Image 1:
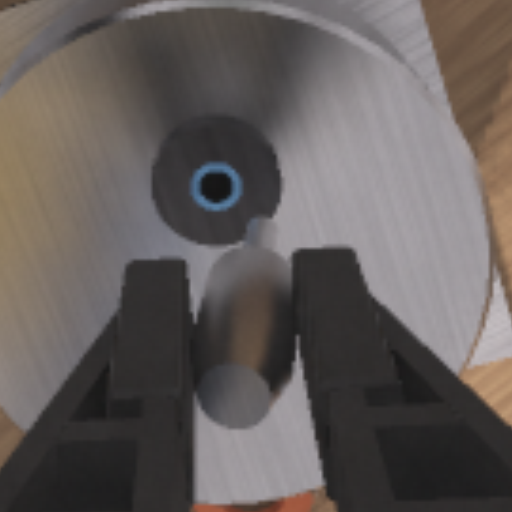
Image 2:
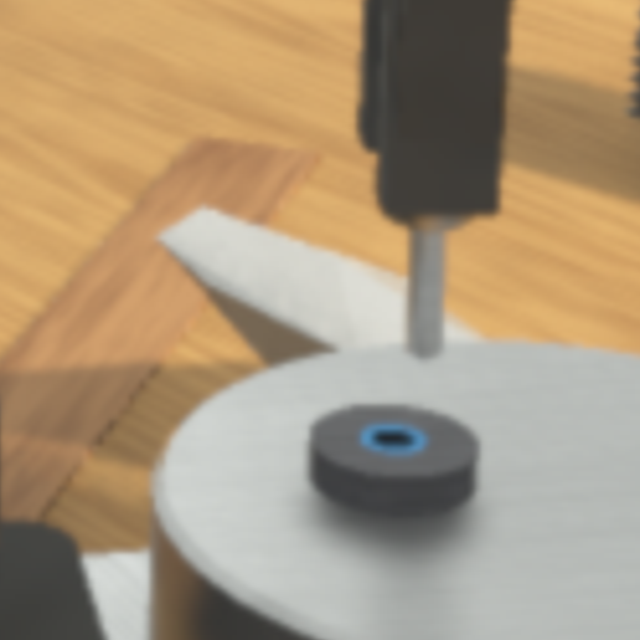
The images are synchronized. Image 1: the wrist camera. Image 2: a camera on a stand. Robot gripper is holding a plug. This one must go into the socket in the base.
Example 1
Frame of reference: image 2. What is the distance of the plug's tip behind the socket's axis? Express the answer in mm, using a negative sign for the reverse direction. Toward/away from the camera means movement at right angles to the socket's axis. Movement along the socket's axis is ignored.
5.9
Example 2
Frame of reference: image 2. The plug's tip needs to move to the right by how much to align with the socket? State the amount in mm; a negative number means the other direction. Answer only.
-2.6
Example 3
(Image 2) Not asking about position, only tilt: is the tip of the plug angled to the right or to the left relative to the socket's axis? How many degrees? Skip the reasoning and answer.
Right, 1 deg
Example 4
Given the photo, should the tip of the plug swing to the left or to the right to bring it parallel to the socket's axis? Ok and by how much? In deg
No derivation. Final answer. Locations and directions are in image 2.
Left, 1 deg
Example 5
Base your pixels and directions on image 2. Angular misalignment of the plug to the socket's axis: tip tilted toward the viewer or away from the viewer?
Away
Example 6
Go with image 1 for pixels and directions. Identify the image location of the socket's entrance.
(216, 186)
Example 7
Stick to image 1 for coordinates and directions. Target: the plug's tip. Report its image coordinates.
(262, 229)
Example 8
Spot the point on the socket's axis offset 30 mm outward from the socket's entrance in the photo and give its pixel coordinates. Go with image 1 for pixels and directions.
(221, 286)
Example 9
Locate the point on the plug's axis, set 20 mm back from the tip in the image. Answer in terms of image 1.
(251, 295)
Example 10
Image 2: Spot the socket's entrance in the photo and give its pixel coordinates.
(393, 439)
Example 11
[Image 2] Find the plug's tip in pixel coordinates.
(423, 353)
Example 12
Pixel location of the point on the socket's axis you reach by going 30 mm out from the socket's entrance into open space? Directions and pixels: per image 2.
(407, 180)
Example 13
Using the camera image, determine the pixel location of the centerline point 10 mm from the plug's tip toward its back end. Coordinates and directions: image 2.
(426, 273)
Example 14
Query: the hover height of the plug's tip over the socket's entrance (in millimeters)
7.7 mm
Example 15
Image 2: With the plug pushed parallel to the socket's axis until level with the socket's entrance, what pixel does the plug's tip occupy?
(419, 417)
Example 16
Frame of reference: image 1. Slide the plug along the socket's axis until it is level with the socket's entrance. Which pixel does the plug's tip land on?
(259, 206)
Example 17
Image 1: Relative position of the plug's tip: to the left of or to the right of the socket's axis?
Right
